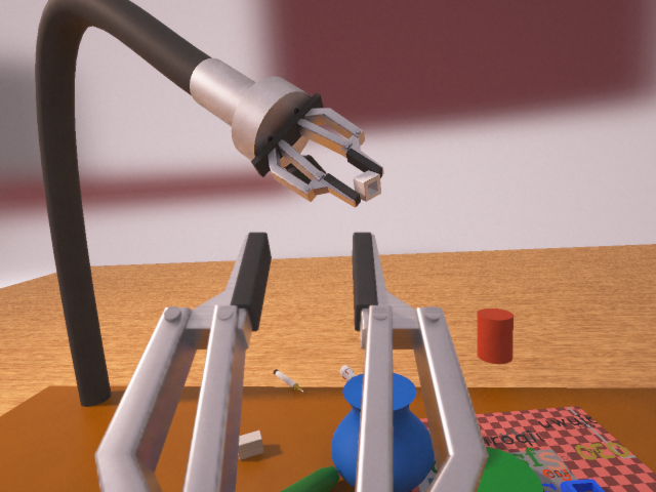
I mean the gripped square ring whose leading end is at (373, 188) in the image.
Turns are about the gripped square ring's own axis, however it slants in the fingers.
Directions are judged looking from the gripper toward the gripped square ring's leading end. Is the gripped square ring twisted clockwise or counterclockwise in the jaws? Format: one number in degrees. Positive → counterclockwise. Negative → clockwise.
24

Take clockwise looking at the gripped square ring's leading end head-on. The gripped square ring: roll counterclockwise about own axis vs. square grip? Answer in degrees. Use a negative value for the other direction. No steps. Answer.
-24
